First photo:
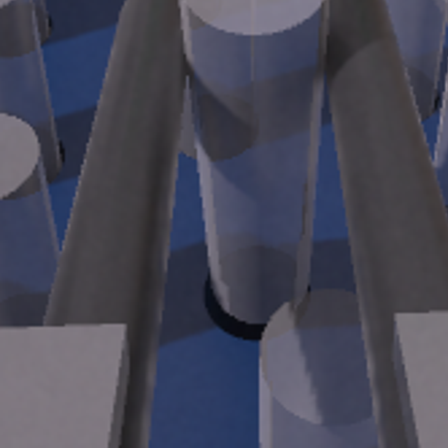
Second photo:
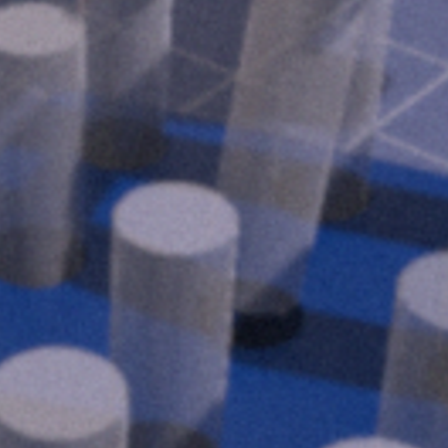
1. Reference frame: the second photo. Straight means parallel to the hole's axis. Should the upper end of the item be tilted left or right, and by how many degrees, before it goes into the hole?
Left, 6.3 degrees
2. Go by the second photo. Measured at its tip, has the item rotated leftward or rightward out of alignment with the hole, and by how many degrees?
Leftward, 6.3°
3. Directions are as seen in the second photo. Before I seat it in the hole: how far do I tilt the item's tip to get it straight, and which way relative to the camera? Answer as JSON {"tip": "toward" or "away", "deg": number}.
{"tip": "away", "deg": 10.4}
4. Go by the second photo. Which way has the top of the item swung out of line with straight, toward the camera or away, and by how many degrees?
Away from the camera, 10.4°
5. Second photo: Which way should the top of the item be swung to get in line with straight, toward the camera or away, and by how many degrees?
Toward the camera, 10.4°
